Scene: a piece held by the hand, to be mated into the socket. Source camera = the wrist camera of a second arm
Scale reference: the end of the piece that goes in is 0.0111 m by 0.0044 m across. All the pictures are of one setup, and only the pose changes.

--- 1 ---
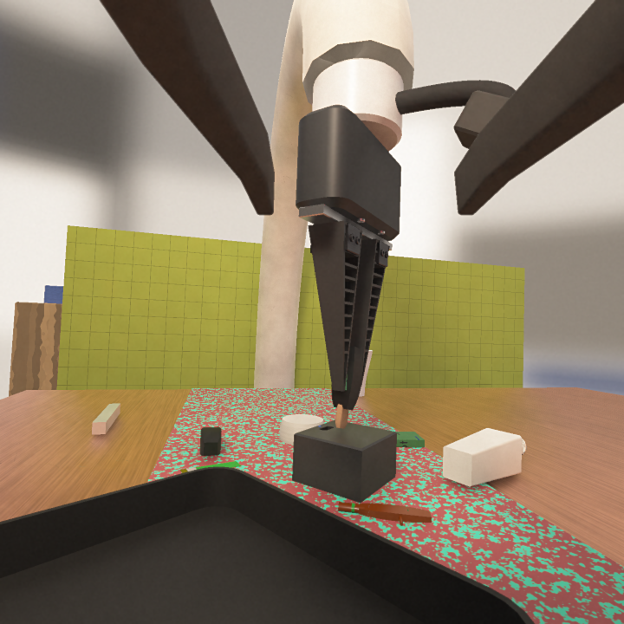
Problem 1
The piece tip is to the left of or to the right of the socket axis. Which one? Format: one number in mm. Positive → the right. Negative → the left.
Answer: 9.2

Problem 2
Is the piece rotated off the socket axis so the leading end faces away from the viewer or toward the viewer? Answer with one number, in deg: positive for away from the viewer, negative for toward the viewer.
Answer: -12

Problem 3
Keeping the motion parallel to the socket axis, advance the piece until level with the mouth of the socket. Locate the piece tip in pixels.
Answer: (340,431)

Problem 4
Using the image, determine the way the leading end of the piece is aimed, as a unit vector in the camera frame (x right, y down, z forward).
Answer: [-0.16, 0.96, -0.24]

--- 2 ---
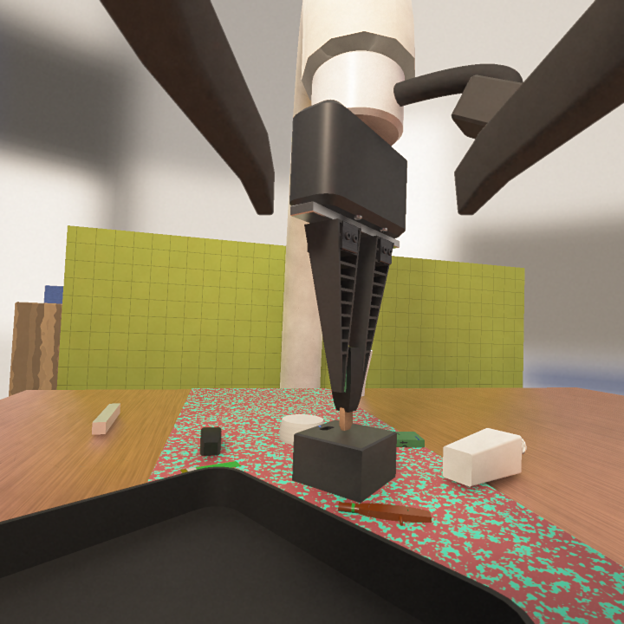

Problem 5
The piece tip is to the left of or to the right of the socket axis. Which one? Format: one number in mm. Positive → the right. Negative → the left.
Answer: 12.7

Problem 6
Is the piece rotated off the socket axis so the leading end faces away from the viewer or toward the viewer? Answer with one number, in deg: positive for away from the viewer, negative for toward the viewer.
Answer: 0

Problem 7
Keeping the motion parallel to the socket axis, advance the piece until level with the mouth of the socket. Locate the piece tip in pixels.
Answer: (345,431)

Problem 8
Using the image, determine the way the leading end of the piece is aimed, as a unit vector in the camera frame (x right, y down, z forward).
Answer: [-0.04, 1.00, -0.04]

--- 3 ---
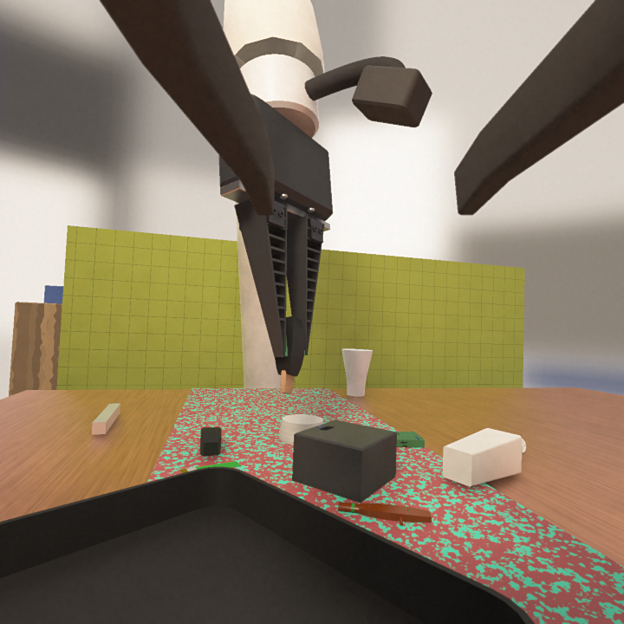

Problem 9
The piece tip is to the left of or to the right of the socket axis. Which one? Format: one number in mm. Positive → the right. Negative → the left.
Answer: -28.7

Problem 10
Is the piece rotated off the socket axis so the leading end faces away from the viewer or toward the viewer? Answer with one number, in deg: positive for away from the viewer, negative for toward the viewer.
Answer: -18

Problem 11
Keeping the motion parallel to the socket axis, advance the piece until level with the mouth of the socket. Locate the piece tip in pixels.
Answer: (285,425)

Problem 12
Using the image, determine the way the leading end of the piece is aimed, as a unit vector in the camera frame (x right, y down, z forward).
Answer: [-0.05, 0.94, -0.35]

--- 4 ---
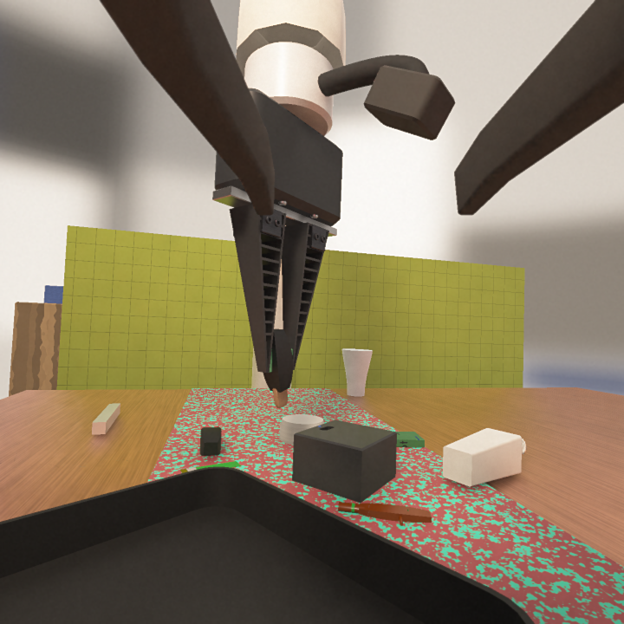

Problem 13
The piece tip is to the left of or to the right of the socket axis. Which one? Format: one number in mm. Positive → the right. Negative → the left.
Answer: -32.0

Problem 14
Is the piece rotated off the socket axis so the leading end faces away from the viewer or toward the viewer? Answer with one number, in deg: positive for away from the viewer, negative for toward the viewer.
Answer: 11

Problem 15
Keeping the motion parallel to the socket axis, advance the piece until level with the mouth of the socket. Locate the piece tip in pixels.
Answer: (281,423)

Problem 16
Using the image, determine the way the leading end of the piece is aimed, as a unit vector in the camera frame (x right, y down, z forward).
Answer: [0.09, 0.98, 0.16]

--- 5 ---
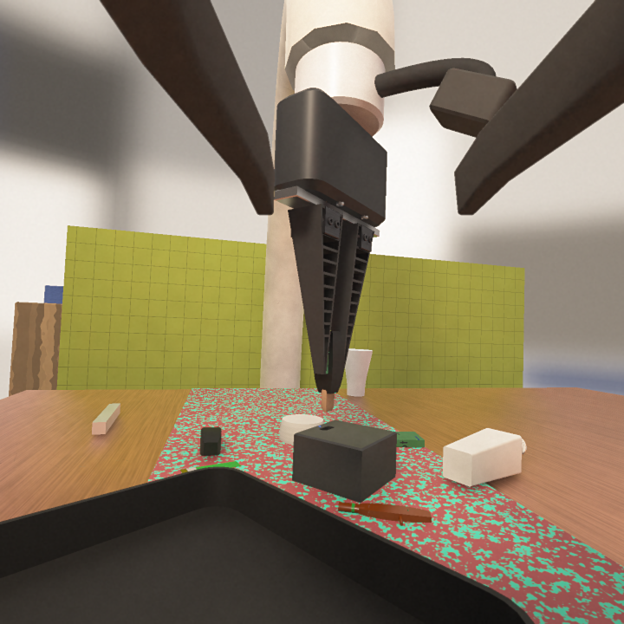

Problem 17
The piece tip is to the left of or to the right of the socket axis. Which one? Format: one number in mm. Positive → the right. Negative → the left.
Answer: 0.0

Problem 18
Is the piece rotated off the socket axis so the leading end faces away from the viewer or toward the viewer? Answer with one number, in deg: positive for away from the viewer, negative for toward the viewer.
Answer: 0

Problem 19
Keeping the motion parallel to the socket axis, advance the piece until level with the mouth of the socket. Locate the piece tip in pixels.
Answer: (326,428)

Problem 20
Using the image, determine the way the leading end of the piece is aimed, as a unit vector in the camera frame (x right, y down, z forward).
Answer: [-0.04, 1.00, -0.04]

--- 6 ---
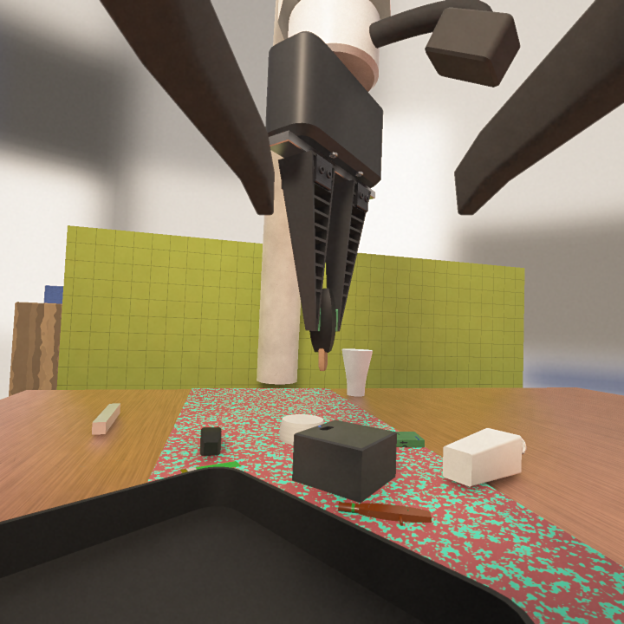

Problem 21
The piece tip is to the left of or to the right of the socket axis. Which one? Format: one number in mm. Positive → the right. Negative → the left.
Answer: -4.0

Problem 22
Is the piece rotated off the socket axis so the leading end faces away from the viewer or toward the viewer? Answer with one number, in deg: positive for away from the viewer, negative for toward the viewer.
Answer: 4

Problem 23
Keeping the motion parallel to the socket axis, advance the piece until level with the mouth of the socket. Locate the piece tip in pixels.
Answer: (320,430)

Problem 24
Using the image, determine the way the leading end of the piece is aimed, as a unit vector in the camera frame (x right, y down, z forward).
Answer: [0.00, 1.00, 0.02]

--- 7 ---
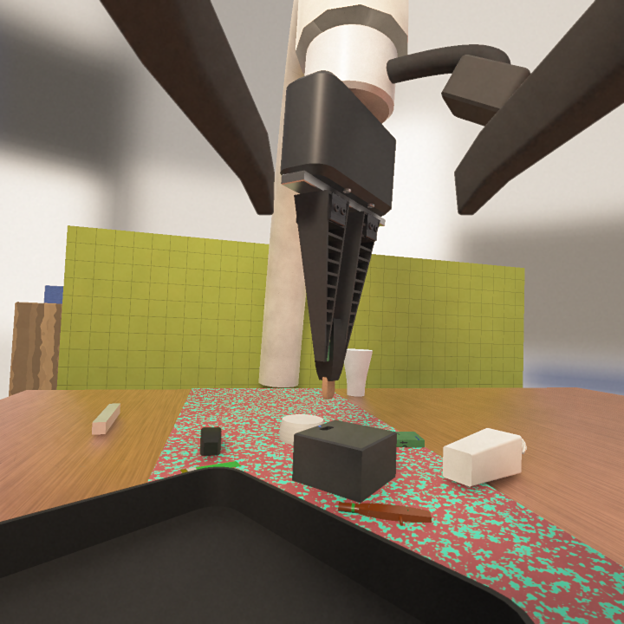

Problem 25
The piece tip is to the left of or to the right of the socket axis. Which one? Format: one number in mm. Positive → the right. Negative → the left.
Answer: 0.1

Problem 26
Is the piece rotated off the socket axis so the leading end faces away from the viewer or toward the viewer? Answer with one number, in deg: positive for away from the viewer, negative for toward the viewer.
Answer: 0

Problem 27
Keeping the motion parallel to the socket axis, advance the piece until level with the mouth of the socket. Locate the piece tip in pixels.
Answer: (327,428)

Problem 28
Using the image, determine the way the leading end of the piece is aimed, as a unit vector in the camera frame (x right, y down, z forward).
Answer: [-0.04, 1.00, -0.04]
